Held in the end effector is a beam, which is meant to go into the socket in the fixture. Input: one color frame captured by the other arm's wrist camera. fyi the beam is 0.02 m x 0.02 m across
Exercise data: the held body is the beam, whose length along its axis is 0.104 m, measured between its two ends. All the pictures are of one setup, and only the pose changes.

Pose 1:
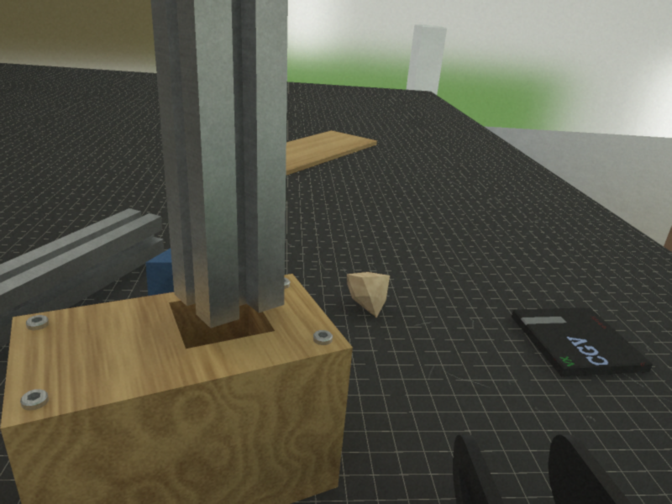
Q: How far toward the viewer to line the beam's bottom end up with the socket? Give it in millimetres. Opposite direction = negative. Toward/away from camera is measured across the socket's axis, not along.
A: -1.2
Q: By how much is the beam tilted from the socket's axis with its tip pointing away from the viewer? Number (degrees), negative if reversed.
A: -3.2
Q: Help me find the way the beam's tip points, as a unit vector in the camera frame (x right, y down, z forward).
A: [-0.05, 0.92, 0.40]
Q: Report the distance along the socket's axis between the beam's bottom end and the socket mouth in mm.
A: 5.6 mm

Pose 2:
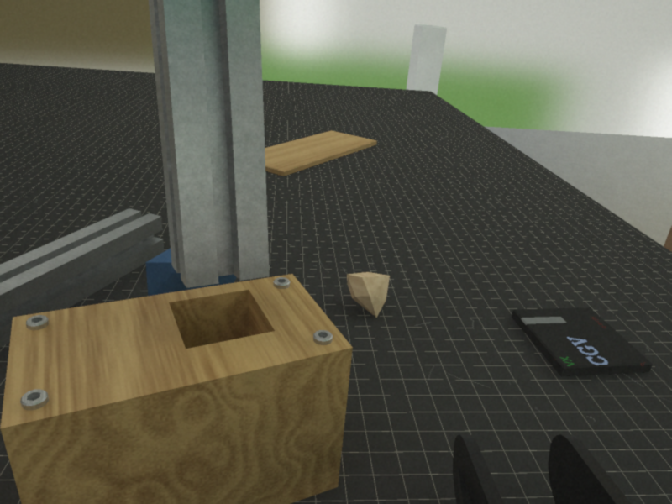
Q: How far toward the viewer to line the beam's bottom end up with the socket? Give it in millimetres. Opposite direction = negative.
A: 4.1
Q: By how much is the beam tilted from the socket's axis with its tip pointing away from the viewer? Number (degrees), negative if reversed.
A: -11.1
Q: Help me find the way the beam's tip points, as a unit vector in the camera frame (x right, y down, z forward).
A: [0.00, 0.96, 0.28]
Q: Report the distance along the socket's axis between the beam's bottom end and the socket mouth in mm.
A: 11.1 mm

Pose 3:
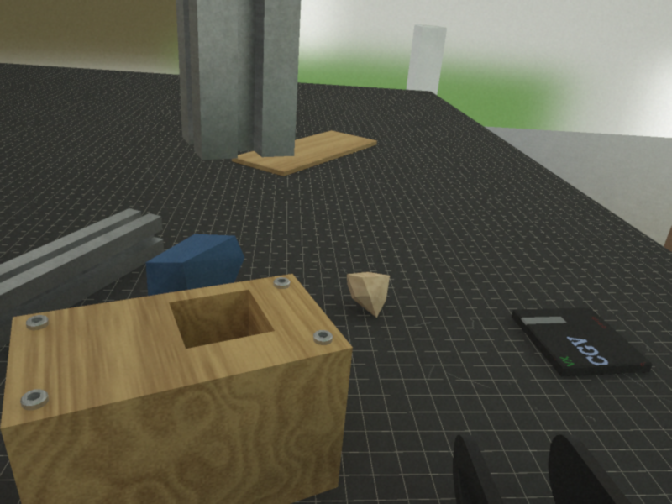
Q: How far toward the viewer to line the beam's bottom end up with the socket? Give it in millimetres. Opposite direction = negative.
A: 1.9
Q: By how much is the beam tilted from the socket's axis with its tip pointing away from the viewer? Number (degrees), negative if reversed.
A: -0.8
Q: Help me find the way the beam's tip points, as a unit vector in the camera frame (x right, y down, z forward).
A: [-0.08, 0.90, 0.43]
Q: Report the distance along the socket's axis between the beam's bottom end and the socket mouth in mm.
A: 43.9 mm

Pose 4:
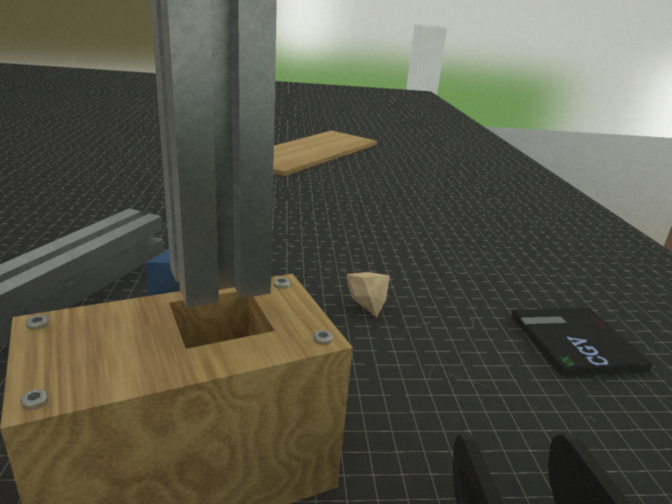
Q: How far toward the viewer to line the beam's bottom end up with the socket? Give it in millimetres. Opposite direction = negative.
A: 0.0
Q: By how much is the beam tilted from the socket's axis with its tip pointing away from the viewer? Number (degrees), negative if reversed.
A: 0.0
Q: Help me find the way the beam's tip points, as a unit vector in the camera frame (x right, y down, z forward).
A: [-0.07, 0.89, 0.44]
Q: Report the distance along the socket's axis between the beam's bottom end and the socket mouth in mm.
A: 10.5 mm

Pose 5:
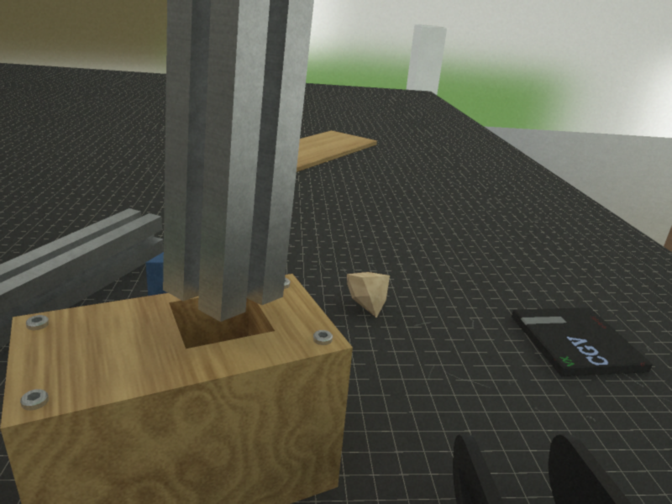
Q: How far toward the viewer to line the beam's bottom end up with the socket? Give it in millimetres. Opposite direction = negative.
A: -5.6
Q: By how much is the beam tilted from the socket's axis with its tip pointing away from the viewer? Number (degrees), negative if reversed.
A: -4.6
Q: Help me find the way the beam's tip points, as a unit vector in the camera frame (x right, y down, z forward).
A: [-0.13, 0.93, 0.36]
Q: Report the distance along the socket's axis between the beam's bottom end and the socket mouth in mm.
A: 10.0 mm
